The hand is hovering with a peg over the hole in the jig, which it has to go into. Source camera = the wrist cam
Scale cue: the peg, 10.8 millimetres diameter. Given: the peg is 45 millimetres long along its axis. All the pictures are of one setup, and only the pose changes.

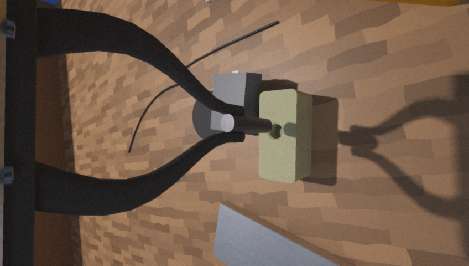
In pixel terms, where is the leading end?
(265, 125)

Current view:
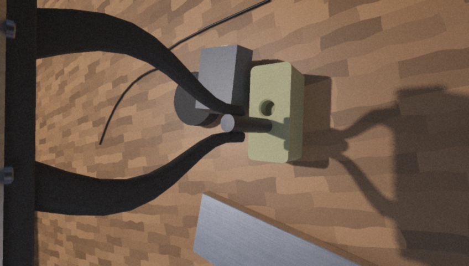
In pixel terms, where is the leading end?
(265, 125)

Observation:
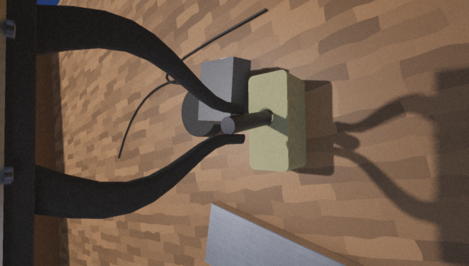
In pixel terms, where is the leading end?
(265, 118)

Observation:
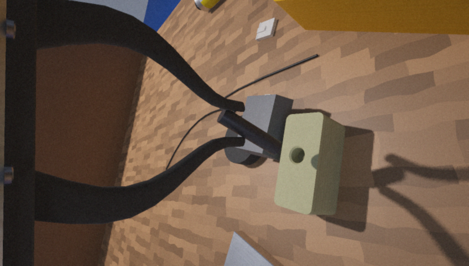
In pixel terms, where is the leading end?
(276, 148)

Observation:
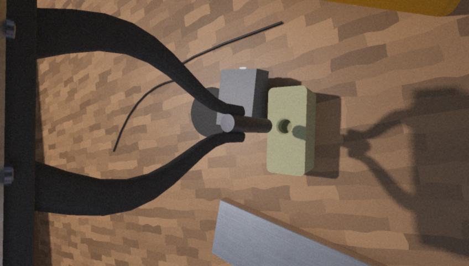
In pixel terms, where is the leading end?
(265, 125)

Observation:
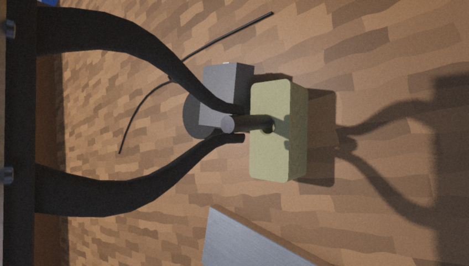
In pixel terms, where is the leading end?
(265, 121)

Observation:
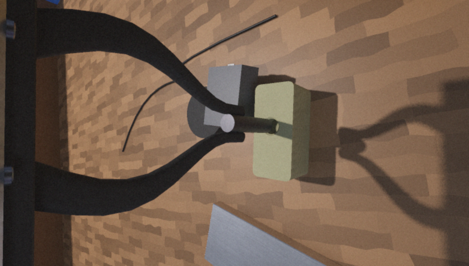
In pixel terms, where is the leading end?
(265, 125)

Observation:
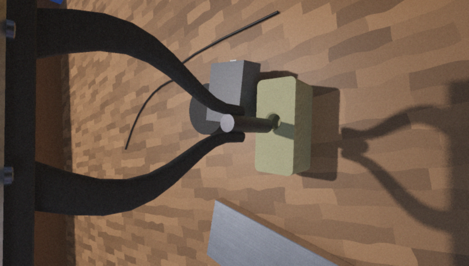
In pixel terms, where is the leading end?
(266, 125)
